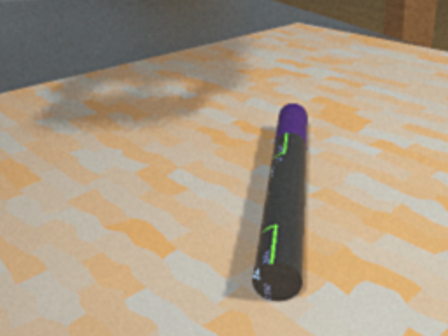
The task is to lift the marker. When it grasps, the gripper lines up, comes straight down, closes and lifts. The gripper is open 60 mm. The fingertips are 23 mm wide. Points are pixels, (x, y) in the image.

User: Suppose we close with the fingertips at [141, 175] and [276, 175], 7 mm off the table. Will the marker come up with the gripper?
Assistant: No.
